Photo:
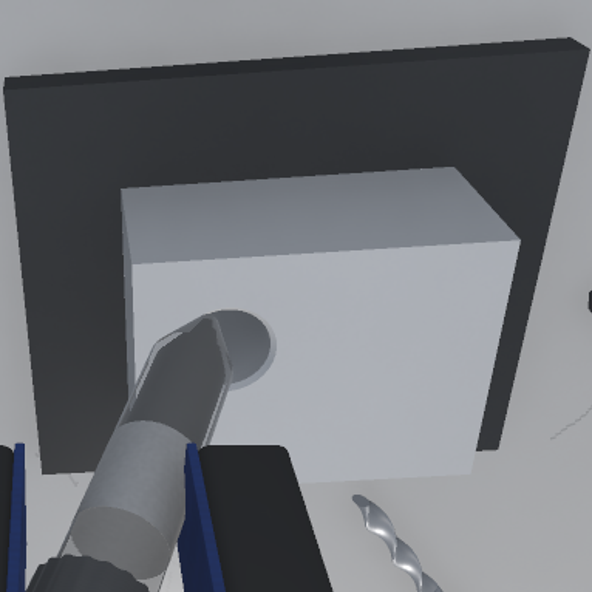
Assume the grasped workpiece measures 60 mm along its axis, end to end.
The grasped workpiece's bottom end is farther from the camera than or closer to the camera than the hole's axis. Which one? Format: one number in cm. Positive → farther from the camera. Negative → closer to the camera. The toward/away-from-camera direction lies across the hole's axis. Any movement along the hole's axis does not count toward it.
-1.3

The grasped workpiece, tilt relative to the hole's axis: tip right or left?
Right

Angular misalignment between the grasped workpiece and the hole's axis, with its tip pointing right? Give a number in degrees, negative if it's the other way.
21

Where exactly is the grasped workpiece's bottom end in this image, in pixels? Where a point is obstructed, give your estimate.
(208, 322)

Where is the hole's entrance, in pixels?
(226, 350)

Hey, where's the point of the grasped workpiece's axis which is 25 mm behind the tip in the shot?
(164, 433)

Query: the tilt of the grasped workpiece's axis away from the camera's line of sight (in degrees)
38

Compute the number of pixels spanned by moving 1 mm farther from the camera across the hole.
5.0

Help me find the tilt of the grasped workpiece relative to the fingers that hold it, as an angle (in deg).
21

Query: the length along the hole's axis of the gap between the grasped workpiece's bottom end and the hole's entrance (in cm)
1.0

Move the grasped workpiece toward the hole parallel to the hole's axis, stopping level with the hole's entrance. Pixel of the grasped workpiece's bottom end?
(199, 288)
